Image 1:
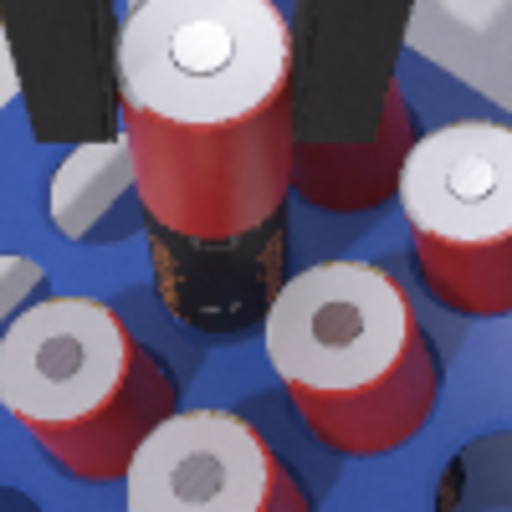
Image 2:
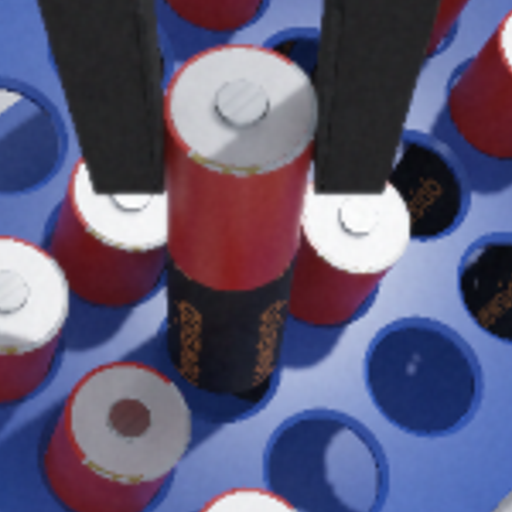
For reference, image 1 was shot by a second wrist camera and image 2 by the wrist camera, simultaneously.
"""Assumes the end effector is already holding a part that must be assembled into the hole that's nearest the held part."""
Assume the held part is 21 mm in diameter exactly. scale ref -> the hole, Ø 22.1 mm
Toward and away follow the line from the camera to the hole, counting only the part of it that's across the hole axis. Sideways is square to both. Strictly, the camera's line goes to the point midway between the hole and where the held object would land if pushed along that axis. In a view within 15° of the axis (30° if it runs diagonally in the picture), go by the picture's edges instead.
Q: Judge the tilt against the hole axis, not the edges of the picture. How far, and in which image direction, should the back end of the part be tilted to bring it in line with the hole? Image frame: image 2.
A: 12° to the right
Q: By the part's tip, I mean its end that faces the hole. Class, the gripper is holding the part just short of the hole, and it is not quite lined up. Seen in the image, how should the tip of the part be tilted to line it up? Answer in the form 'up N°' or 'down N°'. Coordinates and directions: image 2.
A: up 4°
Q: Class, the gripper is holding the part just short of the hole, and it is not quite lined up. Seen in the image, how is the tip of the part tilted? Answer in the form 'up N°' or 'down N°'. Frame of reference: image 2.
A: down 4°
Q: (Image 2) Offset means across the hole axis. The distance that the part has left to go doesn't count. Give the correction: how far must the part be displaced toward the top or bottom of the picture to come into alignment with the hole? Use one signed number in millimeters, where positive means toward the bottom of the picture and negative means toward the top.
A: +1 mm
